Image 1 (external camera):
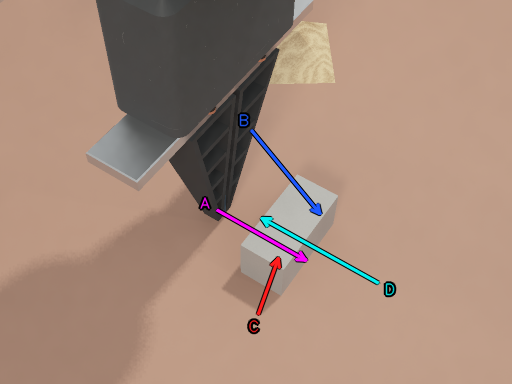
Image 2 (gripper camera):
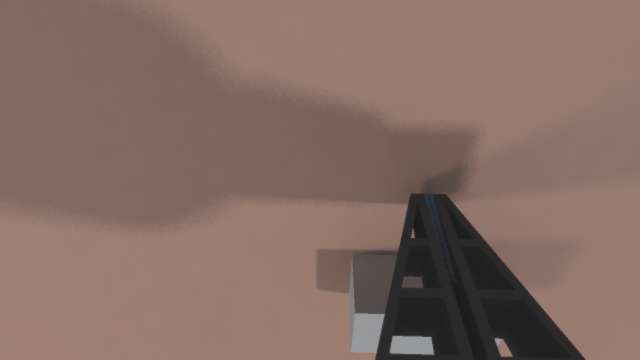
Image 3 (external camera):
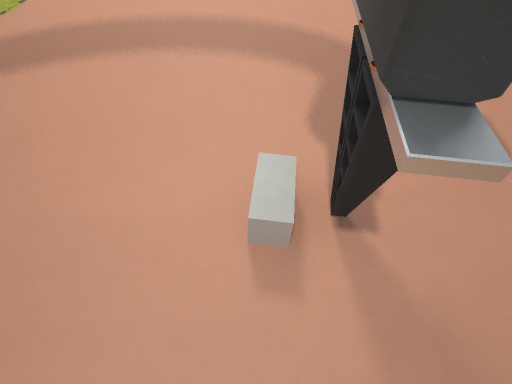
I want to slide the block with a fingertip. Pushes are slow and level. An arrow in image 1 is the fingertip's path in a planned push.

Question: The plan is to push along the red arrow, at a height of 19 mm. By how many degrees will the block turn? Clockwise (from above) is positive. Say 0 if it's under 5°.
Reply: 0
